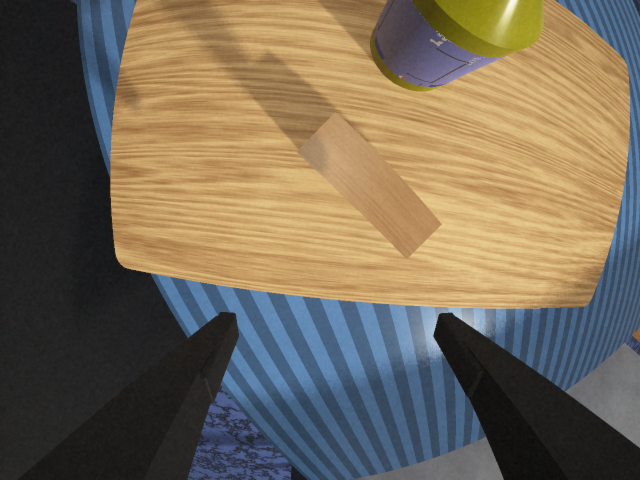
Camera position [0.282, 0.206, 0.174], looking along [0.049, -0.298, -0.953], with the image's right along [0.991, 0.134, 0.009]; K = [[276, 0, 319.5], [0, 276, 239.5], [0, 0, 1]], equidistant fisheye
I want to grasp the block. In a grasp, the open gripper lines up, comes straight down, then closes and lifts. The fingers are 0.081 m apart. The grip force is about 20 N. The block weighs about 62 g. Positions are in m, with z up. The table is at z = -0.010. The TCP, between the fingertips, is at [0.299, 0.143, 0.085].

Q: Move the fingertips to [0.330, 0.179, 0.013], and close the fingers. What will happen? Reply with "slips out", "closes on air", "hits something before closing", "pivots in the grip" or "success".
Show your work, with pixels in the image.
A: Open fingertips: [323, 210] and [448, 215]
Their height above the table: 0.023 m
Way in: clear.
The fingers overlap it by 0.021 m from their tips.
Width at the pads: 0.049 m
Once gripped, the pads press on it about 10° from head-on.
Weight: about 62 g
Center of mass: [367, 184], 0.023 m horizontally from the middle of where it's gripped
The pads can hold that.
Answer: success
